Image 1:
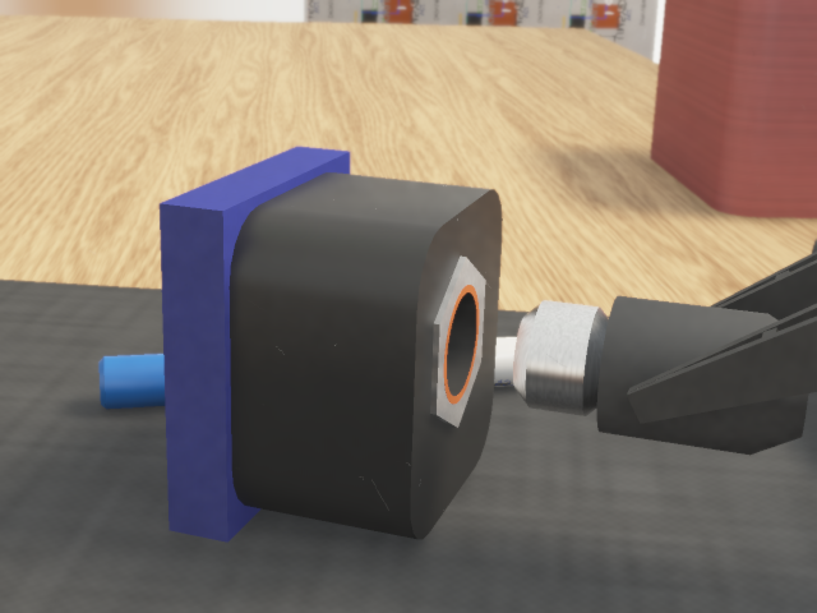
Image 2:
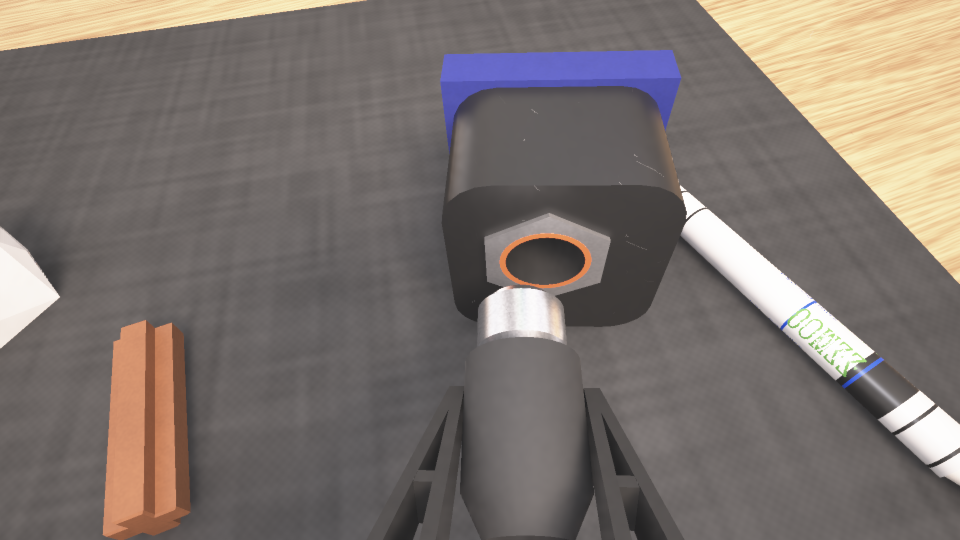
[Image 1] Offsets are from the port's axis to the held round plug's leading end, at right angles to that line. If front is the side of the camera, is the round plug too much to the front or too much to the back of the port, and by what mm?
Too much to the front, 6 mm.
